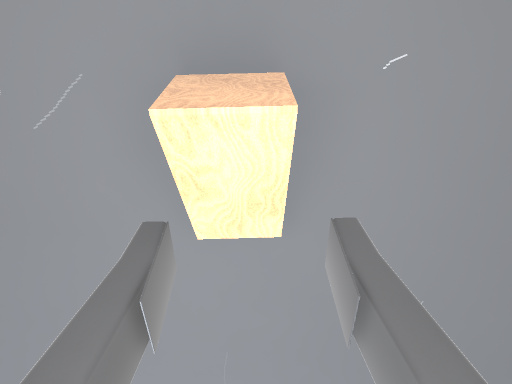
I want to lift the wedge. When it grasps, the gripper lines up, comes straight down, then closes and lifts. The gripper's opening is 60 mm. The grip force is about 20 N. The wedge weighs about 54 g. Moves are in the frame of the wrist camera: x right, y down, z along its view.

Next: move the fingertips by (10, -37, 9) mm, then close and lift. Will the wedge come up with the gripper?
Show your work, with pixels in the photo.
Open fingertips: (202, 153) and (346, 150)
Their height above the table: 15 mm
Way in: a finger hits the wedge at (165, 149).
Answer: No
